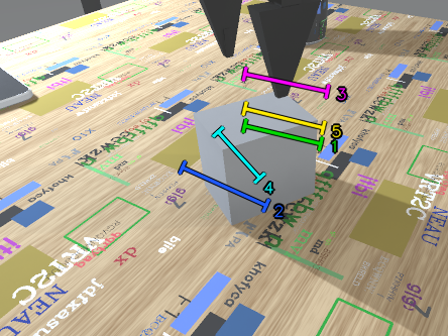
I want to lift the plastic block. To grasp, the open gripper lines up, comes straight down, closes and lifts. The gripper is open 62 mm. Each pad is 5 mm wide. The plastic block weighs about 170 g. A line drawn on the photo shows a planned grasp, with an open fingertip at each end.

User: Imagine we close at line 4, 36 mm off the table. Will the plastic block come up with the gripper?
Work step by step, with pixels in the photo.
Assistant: Open fingertips: [218, 131] and [259, 177]
Way in: clear.
The fingers overlap it by 25 mm from their tips.
Width at the pads: 47 mm
Once gripped, the pads press on it head-on.
Weight: about 170 g
Center of mass: [257, 155], 13 mm horizontally from the middle of where it's gripped
The pads can hold that.
Answer: Yes
